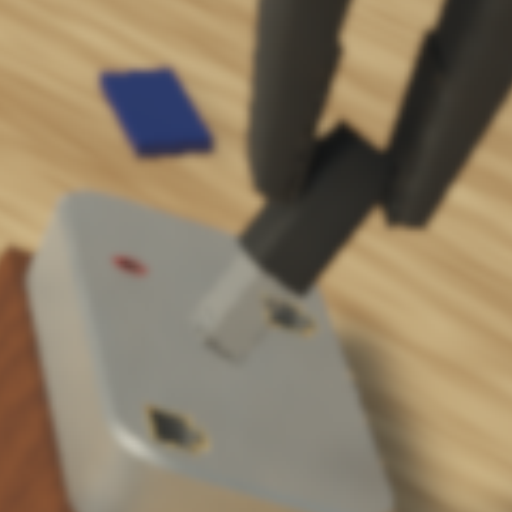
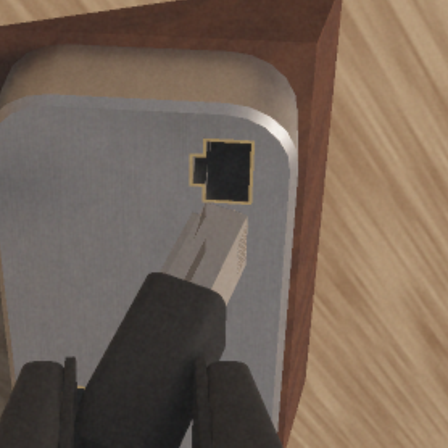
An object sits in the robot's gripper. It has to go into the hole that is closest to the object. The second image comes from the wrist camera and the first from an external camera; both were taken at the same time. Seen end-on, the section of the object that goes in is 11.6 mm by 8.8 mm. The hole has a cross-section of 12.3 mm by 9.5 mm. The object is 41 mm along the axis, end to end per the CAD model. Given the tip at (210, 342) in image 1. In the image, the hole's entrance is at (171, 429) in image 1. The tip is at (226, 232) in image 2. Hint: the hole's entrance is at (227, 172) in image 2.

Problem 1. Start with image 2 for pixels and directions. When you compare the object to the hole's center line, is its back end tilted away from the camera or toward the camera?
away
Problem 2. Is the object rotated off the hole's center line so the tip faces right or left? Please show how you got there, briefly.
Tip at (226, 232)
30 mm back along its center line: (143, 397)
If it were straight, that would be at (216, 390)
The difference has a component of 72.9 px left
At about 7.75 px/mm, that's 72.9 / 7.75 = 9.4 mm
Its back end leans asin(9.4 / 30) = 18° that way, so its tip points right
Final answer: right
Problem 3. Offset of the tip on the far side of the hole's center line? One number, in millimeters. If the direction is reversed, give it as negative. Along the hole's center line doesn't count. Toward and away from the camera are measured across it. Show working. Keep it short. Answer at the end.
Image 2: tip at (226, 232), hole at (227, 172)
Image 1: tip at (210, 342), hole at (171, 429)
Let g be the gap along the axis, d the offset away from image 2's camera, and s the offset to the right in image 2
s ≈ 0.5 mm
In image 2 it looks 9.1 mm out along the axis: 0.62 g + 0.78 d = 9.1
In image 1 it looks 15.3 mm out along the axis: 0.92 g + 0.38 d - 0.11 s = 15.3
Solving: g = 17.7 mm, d = -2.4 mm
Final answer: -2.4
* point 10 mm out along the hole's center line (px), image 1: (193, 377)
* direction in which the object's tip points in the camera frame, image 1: [-0.62, 0.75, 0.24]
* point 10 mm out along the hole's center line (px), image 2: (225, 211)
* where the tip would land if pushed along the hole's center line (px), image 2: (231, 160)
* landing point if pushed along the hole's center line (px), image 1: (170, 435)
